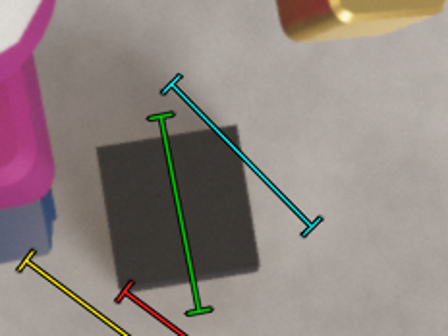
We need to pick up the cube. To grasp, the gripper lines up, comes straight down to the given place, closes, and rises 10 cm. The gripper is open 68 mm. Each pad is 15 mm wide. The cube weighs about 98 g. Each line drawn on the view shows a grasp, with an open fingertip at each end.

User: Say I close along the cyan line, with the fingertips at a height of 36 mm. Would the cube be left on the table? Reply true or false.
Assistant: true
